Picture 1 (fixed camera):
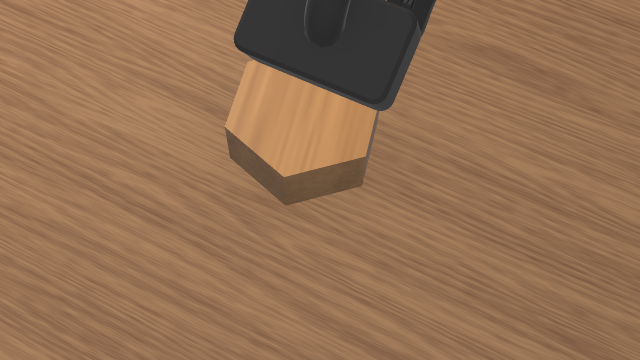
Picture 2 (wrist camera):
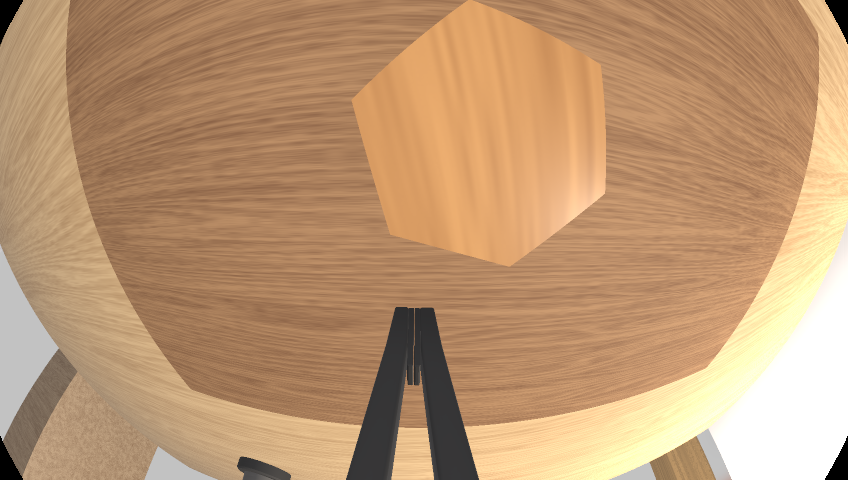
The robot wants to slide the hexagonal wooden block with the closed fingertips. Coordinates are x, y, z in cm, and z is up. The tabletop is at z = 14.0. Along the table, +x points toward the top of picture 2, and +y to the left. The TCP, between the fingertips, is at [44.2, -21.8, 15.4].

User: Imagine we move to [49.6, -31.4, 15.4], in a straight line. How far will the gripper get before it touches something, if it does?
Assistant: All the way

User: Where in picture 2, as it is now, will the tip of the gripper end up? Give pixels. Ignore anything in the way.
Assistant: [651, 201]
